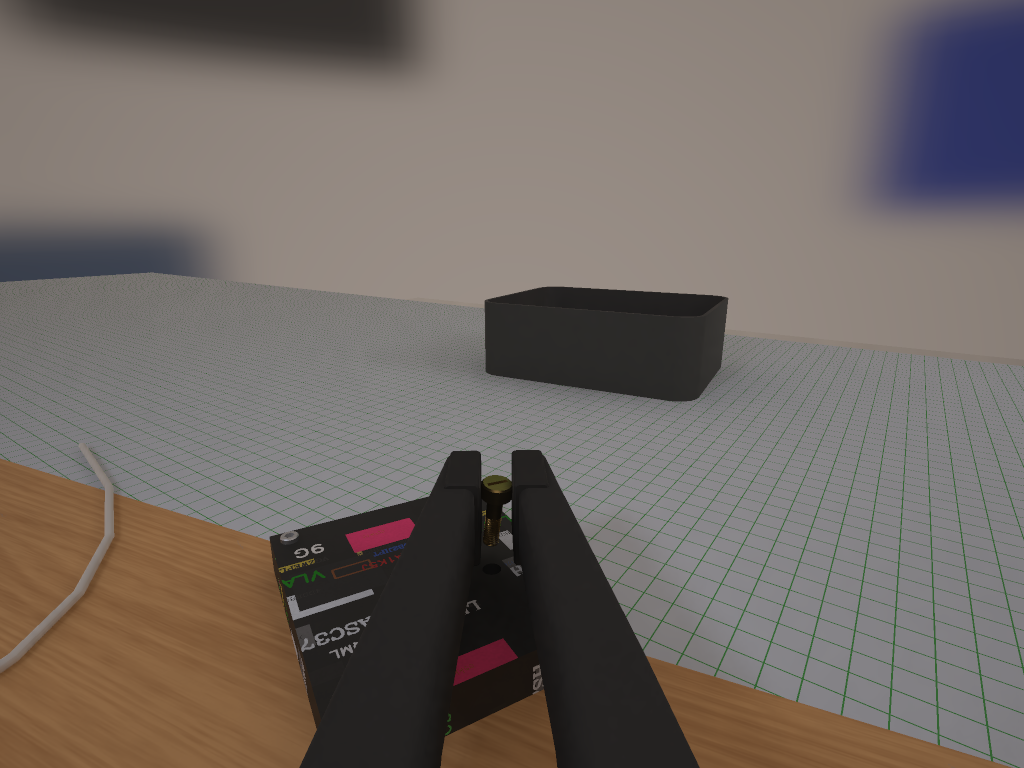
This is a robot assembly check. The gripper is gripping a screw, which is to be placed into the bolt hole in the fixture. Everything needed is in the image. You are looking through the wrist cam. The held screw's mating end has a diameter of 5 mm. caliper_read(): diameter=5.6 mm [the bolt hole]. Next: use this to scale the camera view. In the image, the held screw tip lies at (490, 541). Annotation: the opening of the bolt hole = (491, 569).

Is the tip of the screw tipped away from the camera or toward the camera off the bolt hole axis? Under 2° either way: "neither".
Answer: away
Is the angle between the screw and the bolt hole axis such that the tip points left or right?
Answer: left
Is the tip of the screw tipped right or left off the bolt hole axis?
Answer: left
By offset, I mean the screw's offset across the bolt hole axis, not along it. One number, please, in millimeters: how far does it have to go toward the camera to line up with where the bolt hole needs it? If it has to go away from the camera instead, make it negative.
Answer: +9 mm
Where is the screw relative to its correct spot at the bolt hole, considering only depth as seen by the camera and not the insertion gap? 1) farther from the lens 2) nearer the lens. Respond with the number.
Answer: 1
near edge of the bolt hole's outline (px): (491, 574)
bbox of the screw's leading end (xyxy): [482, 536, 498, 546]
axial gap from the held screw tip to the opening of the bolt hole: 4 mm
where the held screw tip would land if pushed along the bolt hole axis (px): (490, 552)
